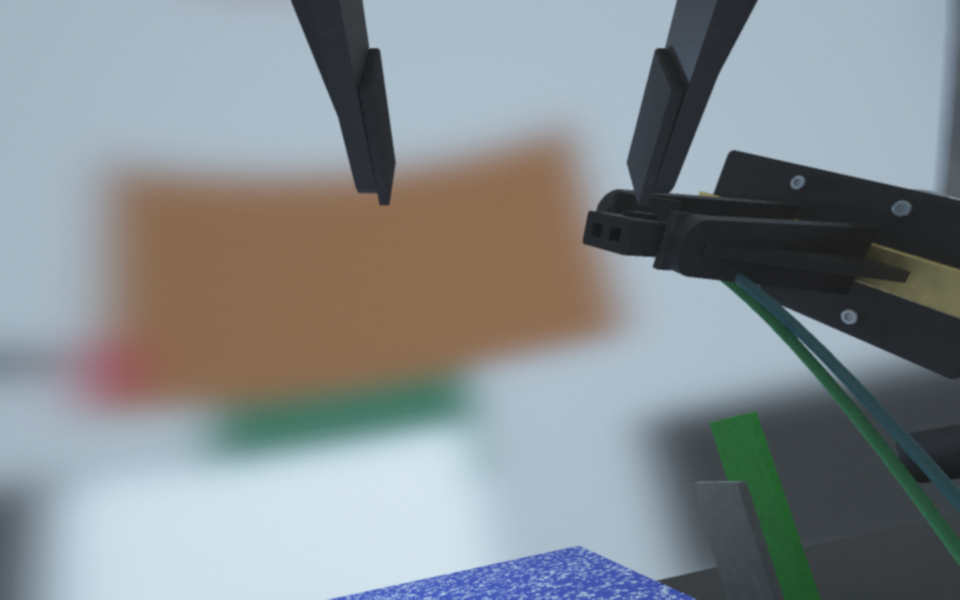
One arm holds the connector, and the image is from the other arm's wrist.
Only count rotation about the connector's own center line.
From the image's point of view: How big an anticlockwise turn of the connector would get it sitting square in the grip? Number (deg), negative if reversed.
-7.5
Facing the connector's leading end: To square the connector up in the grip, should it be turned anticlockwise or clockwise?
Clockwise
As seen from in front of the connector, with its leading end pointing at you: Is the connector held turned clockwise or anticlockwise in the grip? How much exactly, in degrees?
7.5° anticlockwise
